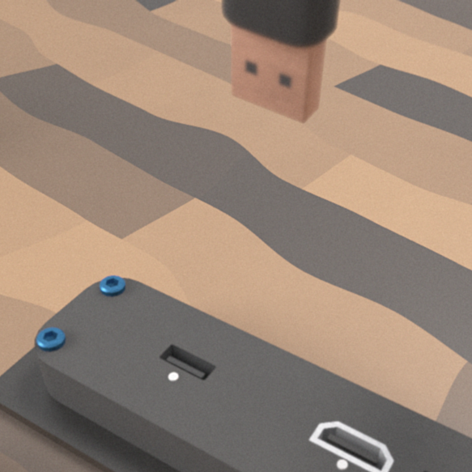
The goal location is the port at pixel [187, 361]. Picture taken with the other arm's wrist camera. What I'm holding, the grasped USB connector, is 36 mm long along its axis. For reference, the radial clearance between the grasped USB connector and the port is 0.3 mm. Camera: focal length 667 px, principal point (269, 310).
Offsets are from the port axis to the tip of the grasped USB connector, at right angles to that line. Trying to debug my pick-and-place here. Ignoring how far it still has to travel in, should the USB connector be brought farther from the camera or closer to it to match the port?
Farther
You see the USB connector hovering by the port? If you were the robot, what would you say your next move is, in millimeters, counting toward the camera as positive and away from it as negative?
-10 mm
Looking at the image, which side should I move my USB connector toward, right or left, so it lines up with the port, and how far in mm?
Left, 15 mm
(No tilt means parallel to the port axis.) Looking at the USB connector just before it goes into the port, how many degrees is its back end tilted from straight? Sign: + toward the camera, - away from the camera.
+7.2°
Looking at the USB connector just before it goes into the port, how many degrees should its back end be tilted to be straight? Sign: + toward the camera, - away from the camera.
-7.2°
